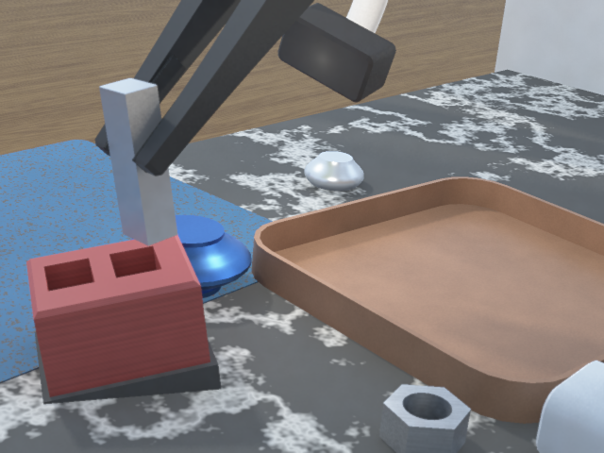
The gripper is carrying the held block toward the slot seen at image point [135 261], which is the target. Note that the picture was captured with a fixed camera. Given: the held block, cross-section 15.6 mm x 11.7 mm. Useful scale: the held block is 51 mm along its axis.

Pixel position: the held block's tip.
(150, 234)

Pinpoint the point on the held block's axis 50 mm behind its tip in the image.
(128, 89)

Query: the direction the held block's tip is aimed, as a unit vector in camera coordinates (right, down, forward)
[0.08, 0.92, 0.39]

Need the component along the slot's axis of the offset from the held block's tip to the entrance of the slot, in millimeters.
20.4 mm

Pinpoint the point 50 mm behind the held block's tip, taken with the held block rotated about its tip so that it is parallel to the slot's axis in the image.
(129, 91)

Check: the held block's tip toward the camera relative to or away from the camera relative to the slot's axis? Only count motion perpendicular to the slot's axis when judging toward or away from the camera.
Toward

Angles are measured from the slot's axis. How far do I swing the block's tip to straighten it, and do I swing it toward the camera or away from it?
3°, away from the camera

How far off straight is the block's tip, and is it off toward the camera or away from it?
3°, toward the camera

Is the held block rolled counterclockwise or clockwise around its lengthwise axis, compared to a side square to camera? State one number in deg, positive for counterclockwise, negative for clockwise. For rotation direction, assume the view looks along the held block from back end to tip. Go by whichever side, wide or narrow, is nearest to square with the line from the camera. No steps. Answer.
30

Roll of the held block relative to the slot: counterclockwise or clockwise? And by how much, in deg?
Counterclockwise, 25°

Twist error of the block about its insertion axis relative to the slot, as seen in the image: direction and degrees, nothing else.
counterclockwise 25°
